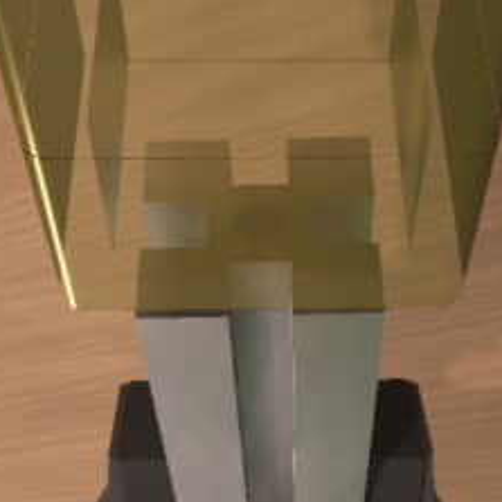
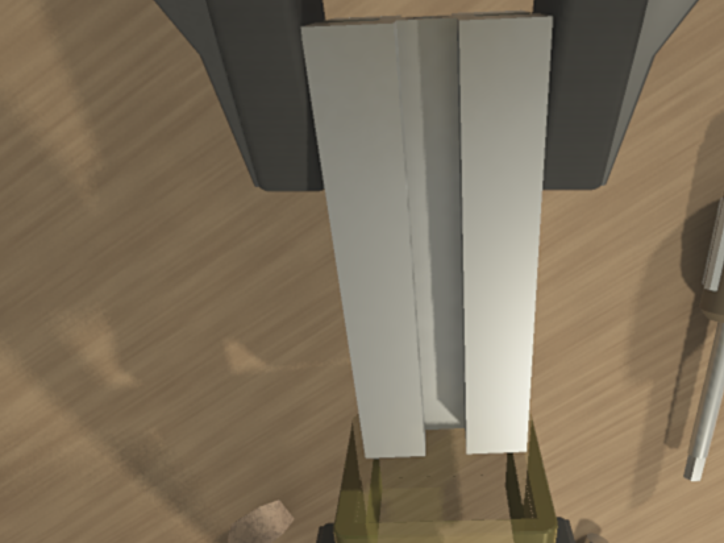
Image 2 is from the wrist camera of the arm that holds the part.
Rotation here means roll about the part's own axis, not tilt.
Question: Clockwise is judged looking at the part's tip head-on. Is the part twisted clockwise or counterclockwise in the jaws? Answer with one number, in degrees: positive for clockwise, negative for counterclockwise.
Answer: 0

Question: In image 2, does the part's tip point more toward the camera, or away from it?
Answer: away
